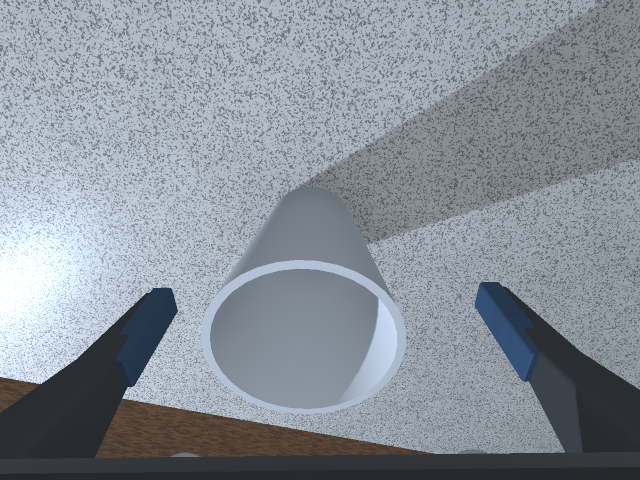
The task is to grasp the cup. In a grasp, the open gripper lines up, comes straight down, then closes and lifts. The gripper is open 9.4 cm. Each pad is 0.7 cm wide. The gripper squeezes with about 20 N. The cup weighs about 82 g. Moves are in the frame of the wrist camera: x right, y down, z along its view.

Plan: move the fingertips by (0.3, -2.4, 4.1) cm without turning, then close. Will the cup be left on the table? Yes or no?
Yes
